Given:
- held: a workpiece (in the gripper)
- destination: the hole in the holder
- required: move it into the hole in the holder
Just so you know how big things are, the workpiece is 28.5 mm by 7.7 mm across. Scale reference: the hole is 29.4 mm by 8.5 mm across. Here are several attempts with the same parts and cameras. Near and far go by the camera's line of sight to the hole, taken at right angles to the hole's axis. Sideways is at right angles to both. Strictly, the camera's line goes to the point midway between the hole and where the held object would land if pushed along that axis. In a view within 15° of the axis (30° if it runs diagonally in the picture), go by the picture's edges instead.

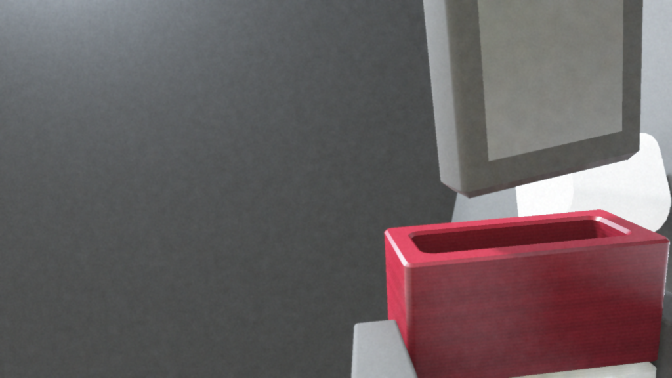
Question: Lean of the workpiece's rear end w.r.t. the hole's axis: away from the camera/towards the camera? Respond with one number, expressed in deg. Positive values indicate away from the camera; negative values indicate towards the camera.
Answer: -4

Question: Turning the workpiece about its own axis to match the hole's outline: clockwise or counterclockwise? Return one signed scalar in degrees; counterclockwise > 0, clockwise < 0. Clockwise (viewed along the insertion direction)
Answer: -9

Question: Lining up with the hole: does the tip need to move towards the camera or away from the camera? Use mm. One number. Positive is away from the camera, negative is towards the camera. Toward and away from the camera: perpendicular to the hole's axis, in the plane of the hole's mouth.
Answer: -3.7
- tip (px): (540, 175)

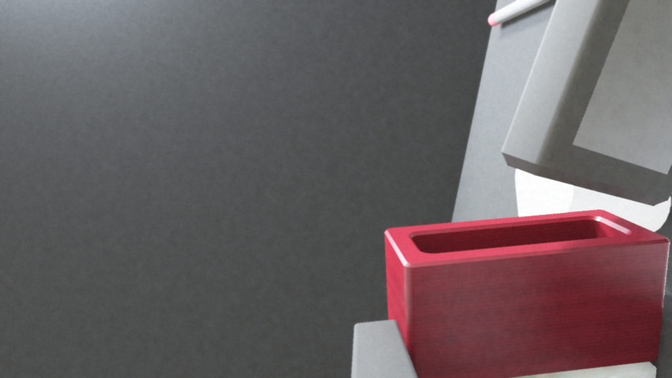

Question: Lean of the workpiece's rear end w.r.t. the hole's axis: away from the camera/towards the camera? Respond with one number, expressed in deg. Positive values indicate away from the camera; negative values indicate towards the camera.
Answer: 10

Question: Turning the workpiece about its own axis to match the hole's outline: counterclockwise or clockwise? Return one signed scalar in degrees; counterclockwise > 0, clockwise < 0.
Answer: -19

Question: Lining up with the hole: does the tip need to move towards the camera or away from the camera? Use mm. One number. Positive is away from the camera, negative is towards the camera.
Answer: -4.1
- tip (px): (584, 187)

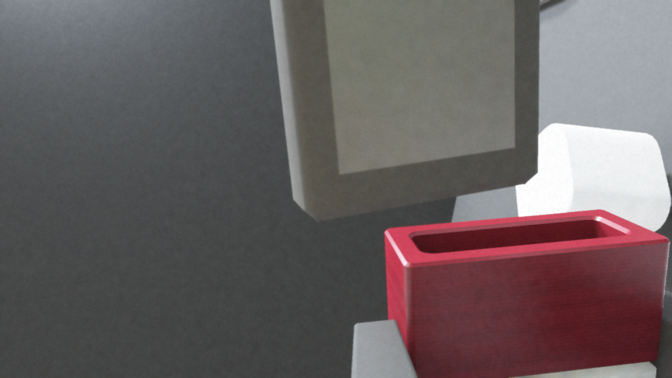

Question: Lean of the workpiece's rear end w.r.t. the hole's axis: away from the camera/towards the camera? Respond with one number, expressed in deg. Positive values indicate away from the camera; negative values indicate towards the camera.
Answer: -1

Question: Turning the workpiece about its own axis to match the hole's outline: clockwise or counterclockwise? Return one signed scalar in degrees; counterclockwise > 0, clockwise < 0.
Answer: -12

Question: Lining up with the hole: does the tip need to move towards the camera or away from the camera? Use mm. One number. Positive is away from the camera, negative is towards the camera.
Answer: 15.3
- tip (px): (418, 197)

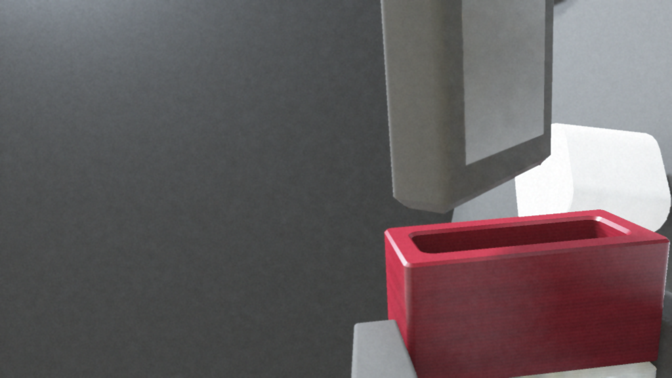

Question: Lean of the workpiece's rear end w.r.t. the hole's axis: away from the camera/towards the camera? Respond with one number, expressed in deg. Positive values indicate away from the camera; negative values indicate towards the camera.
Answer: -1

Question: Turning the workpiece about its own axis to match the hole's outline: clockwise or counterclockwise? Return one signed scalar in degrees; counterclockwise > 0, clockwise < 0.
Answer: -41

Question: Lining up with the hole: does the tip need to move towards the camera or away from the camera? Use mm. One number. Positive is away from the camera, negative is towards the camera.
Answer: 7.1
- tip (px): (481, 184)

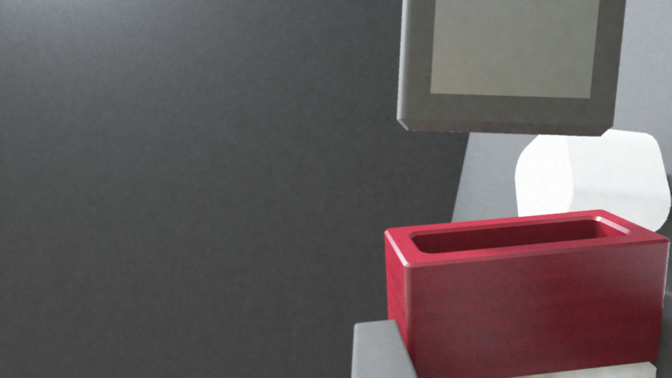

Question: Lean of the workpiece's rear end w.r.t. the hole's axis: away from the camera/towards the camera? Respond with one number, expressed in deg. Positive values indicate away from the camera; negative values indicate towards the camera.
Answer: 8

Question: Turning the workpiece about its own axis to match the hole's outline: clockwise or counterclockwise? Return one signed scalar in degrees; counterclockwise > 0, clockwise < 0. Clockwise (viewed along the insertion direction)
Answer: 8

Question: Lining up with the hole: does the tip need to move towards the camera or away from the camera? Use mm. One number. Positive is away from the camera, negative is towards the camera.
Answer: -1.3
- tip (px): (498, 133)

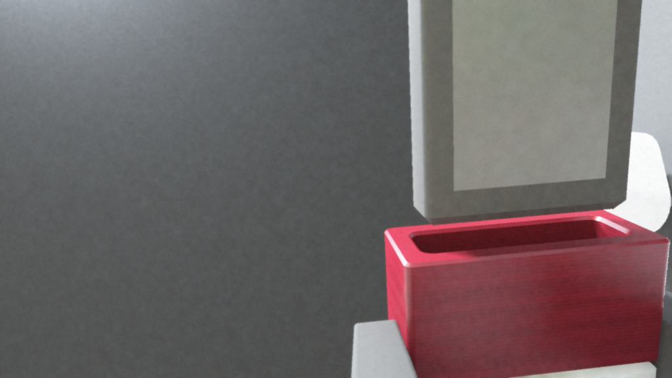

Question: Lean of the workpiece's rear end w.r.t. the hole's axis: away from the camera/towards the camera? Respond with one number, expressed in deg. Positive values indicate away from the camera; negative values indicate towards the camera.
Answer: 0

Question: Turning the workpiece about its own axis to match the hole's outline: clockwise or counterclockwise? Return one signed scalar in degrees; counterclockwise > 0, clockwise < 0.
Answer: 0

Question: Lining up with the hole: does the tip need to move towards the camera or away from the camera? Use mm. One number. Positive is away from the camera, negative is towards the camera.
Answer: 0.0
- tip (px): (516, 212)

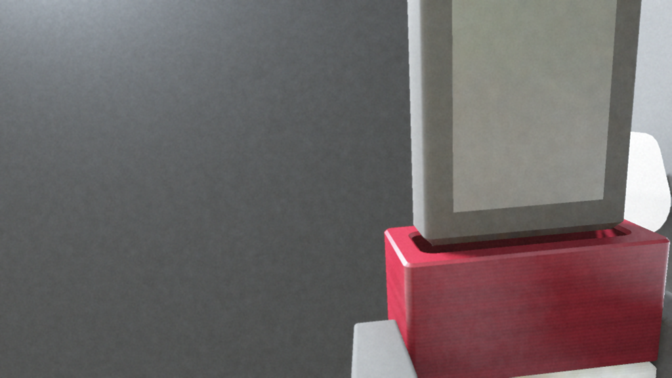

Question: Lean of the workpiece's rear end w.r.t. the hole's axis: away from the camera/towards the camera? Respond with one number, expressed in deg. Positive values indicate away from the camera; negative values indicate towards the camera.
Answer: 0

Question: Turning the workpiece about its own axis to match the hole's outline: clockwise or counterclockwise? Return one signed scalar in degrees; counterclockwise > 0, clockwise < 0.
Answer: 0

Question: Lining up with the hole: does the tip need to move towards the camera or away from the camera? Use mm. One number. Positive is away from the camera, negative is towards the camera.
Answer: 0.0
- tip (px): (515, 231)

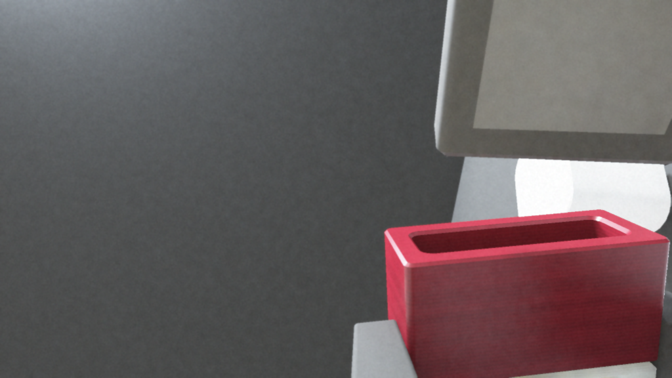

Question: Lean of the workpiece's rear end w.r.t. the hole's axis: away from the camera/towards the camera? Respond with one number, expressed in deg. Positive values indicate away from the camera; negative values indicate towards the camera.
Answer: -22

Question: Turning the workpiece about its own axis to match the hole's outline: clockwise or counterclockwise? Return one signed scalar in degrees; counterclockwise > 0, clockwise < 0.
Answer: 13

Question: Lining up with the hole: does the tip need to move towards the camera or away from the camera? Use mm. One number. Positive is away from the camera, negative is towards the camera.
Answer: 4.8
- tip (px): (548, 149)
